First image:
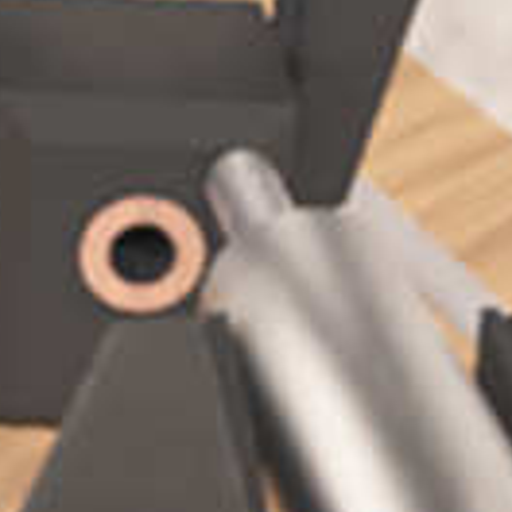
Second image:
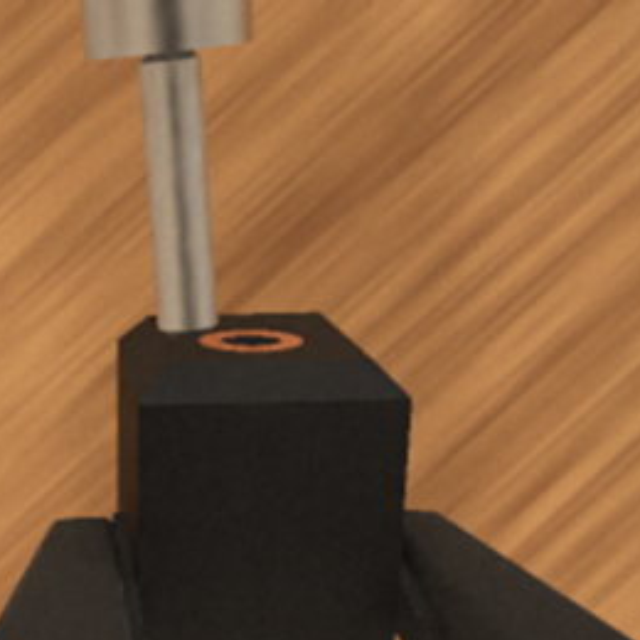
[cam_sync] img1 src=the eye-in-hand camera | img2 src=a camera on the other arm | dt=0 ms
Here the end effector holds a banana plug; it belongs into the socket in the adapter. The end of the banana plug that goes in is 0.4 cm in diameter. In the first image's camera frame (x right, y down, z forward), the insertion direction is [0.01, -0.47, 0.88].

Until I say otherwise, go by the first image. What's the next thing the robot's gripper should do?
Swing the banana plug's rear end 5.0 deg left, pivoting on its tip. Move the banana plug 6.5 mm left and 4.3 mm away from the camera. Then push it straight in.
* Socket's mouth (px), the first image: (142, 254)
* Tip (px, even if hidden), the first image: (239, 179)
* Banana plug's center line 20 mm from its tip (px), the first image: (309, 321)
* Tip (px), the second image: (188, 333)
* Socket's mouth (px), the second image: (250, 341)
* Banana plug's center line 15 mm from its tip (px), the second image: (172, 100)
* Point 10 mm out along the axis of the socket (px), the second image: (255, 197)
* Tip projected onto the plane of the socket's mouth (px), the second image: (188, 359)
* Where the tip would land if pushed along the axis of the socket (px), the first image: (236, 168)
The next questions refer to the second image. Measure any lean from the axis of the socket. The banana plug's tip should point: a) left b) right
a
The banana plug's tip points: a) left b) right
b
